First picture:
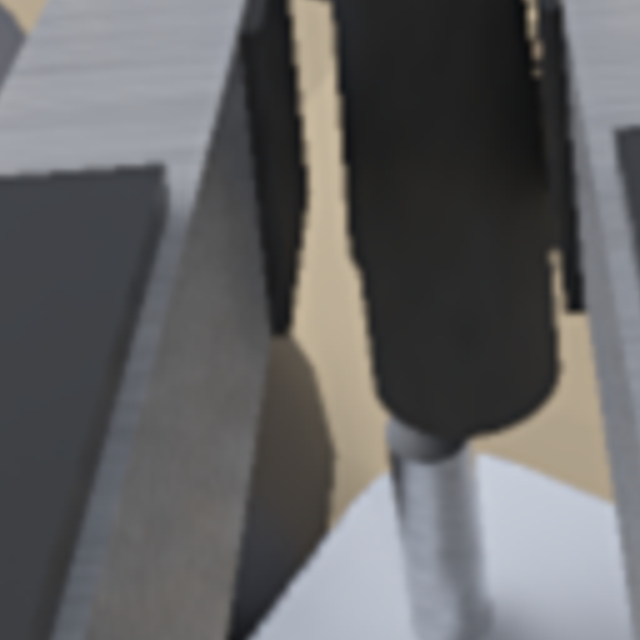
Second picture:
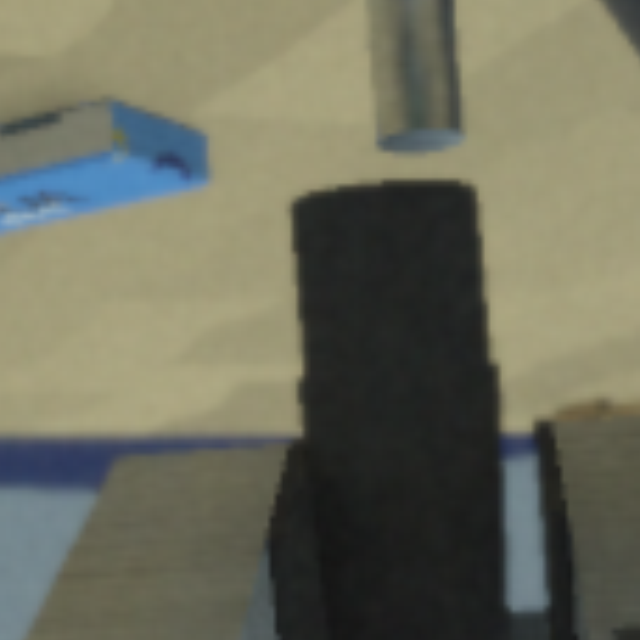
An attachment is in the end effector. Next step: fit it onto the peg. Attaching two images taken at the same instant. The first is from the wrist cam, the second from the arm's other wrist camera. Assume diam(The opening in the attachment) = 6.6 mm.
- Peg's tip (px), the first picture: (429, 429)
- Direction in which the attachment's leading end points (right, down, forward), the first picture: [0.09, 0.86, 0.50]
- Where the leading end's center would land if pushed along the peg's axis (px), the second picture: (380, 152)
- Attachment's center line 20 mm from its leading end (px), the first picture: (443, 141)
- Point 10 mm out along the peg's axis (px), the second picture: (432, 284)

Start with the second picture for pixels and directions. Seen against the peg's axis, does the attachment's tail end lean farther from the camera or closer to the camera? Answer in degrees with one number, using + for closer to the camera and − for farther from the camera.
-6
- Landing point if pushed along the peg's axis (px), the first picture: (469, 404)
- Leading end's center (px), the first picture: (466, 375)
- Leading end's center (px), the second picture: (383, 194)
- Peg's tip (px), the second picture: (420, 141)
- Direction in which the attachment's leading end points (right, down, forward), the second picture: [-0.08, -0.99, 0.07]
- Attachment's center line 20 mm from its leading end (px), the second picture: (407, 483)

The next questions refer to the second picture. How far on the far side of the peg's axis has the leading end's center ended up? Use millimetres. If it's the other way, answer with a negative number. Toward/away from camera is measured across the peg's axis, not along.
2.0

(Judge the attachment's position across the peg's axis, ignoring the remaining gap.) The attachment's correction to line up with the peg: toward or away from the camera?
Toward
